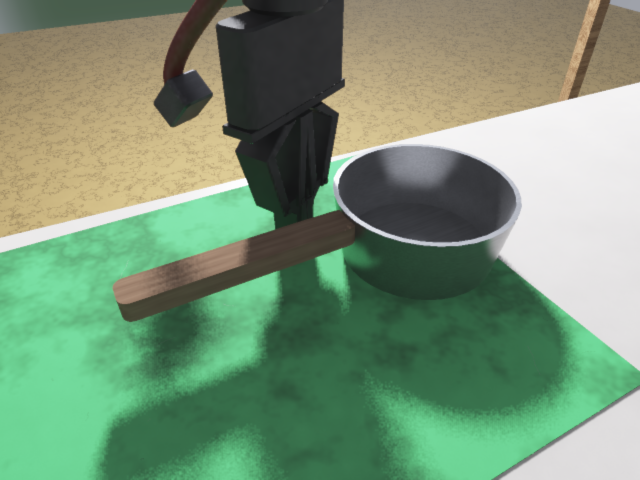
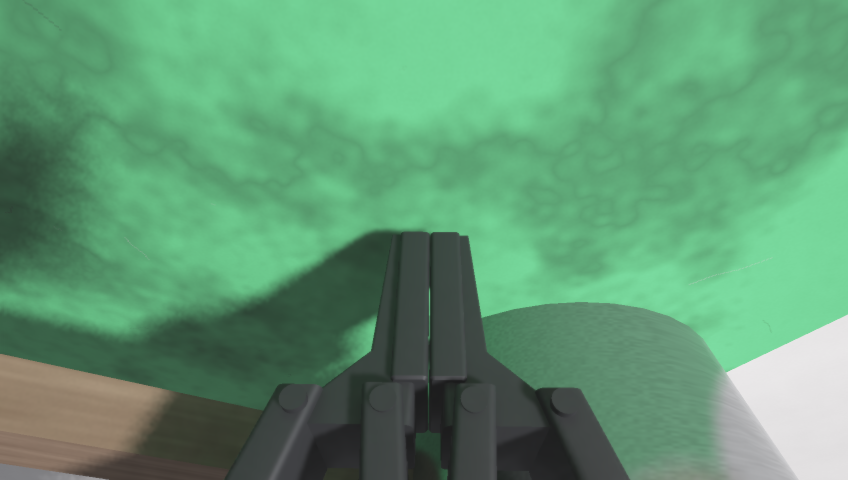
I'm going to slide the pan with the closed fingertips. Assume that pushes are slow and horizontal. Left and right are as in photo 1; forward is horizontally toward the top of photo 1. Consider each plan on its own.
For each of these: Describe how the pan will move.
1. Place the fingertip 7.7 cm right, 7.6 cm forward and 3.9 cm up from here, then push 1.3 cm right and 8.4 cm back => It slides, and turns clockwise by about 15° (seen from above).
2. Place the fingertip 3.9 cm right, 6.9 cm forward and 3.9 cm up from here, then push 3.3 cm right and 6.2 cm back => It slides along with almost no turn.
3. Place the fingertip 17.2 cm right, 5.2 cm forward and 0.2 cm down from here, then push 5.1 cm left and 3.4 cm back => It slides along with almost no turn.
